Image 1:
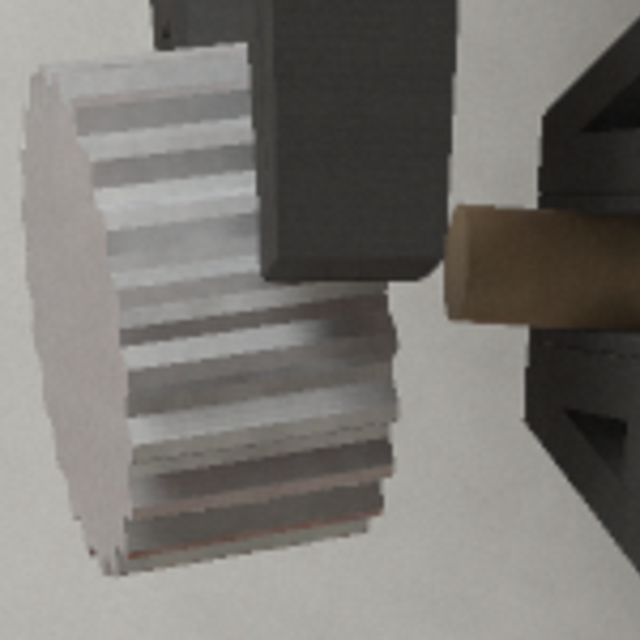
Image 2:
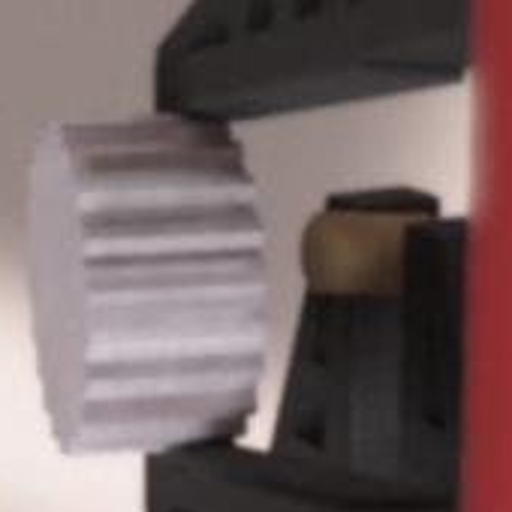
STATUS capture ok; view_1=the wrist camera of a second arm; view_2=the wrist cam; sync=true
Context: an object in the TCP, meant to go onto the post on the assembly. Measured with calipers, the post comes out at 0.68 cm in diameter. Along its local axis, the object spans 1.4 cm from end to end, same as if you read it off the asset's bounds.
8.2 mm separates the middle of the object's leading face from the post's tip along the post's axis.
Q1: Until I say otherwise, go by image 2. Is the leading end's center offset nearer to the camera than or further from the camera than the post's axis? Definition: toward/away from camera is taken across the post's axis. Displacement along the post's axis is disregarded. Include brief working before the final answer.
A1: Image 2: leading end at [218, 278], post at [320, 251]
Image 1: leading end at [318, 286], post at [455, 262]
Let g be the gap along the axis, d the offset away from image 2's camera, and s the offset downward in image 2
s ≈ 2.5 mm
In image 2 it looks 8.2 mm out along the axis: 0.86 g + 0.52 d - 0.01 s = 8.2
In image 1 it looks 1.8 mm across the axis (down is positive): 0.98 d - 0.21 s = 1.8
Solving: g = 8.1 mm, d = 2.4 mm
So: further

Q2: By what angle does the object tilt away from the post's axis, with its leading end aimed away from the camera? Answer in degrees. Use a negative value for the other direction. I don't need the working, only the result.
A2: -12

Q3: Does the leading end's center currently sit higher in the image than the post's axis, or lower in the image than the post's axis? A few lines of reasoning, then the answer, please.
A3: Leading end at [218, 278], post at [320, 251]
Gap along the axis ≈ 8.2 mm
Pushed straight on, it lands at [304, 281]
Its miss has a component of 29.9 px toward the bottom of the picture
Scale that way ≈ 11.93 px/mm
Offset = 29.9 / 11.93 = 2.5 mm
So: lower

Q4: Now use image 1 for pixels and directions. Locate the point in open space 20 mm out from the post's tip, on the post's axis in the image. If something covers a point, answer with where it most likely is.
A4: [101, 240]

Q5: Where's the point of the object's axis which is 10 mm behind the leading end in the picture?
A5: [140, 311]

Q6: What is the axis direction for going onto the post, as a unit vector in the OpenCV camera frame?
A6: [0.98, 0.07, 0.20]

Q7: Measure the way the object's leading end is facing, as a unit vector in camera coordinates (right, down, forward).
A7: [0.94, -0.12, 0.33]

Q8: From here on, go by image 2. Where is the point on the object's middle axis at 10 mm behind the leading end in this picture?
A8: [100, 285]

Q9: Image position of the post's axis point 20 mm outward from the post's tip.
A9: [101, 243]

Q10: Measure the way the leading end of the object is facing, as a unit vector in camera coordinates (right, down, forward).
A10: [0.98, -0.05, 0.18]

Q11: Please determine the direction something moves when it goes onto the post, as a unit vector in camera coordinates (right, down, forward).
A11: [0.92, 0.03, 0.39]

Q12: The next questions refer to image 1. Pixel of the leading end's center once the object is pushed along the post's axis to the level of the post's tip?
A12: [463, 295]

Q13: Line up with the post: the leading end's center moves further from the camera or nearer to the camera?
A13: further
